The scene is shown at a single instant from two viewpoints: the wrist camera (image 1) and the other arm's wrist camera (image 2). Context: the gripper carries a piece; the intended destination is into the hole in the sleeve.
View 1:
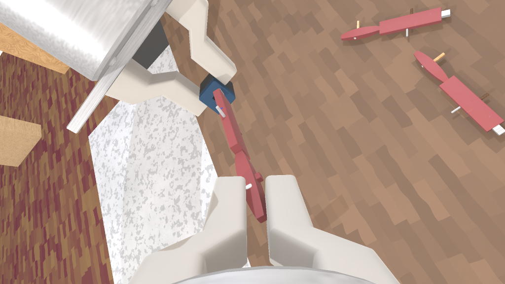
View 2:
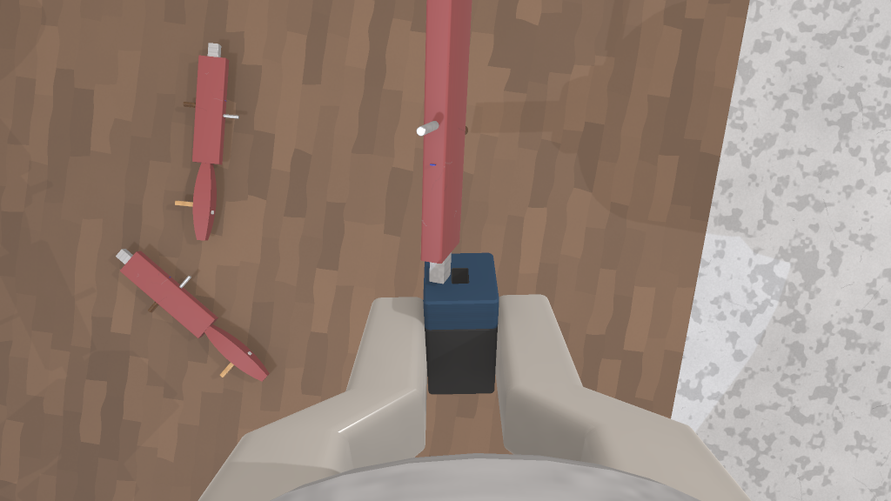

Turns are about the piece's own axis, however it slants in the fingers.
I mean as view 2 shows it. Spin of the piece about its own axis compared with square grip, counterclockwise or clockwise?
Counterclockwise
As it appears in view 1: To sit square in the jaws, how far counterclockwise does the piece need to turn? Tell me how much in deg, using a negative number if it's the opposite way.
-26.6
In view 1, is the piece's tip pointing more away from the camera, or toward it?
Away
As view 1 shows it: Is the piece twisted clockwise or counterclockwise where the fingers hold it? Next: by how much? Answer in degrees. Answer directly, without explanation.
Counterclockwise, 26.6 degrees
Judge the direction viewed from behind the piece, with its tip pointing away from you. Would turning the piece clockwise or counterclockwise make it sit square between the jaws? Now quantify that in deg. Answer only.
Clockwise, 26.6 degrees
